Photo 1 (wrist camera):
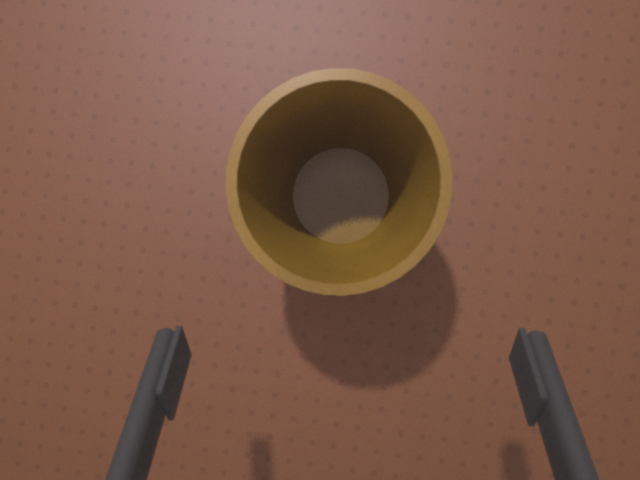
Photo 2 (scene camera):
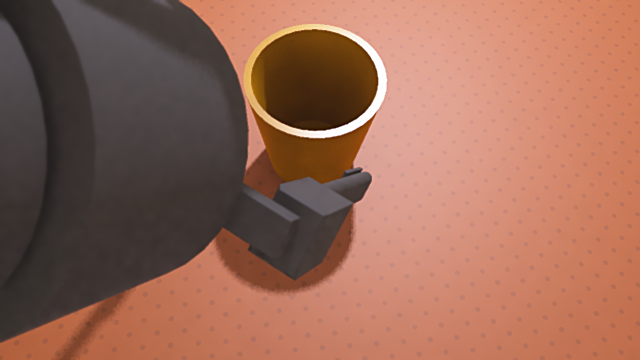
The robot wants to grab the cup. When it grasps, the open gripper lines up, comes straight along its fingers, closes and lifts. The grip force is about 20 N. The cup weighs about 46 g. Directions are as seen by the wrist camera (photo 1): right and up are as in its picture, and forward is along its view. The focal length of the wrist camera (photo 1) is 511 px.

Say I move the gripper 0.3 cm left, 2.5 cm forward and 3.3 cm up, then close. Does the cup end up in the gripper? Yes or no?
Yes
